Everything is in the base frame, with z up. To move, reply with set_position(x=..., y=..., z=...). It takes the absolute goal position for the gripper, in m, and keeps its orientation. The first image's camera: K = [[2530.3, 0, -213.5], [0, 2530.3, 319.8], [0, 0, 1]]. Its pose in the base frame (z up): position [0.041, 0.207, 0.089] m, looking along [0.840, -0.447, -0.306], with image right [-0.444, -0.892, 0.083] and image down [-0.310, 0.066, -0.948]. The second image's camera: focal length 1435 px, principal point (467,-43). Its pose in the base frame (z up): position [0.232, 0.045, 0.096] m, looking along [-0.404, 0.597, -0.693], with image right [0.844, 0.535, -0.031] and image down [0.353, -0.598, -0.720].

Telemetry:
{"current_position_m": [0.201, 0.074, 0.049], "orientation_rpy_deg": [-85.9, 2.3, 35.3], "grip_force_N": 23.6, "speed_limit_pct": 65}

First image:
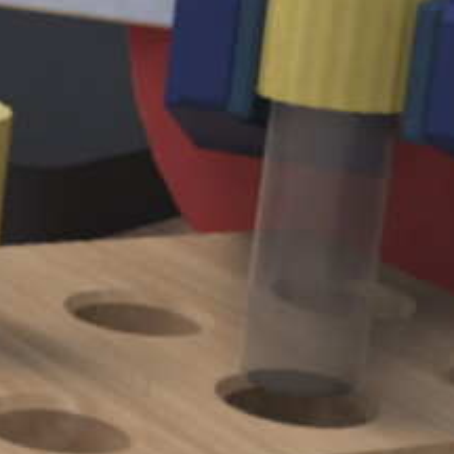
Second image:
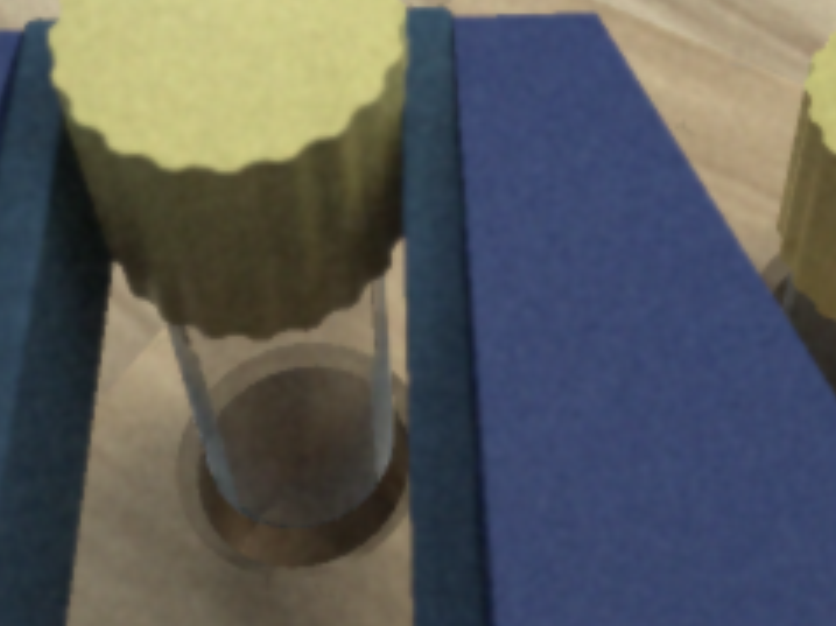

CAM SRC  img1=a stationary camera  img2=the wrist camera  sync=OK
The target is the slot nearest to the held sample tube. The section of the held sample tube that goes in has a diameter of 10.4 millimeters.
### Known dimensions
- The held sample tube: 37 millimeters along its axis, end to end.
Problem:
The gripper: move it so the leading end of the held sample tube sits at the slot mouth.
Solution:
set_position(x=0.201, y=0.074, z=0.048)
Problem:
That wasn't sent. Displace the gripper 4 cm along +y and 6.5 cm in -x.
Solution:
set_position(x=0.136, y=0.114, z=0.049)
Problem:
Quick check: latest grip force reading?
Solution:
23.6 N
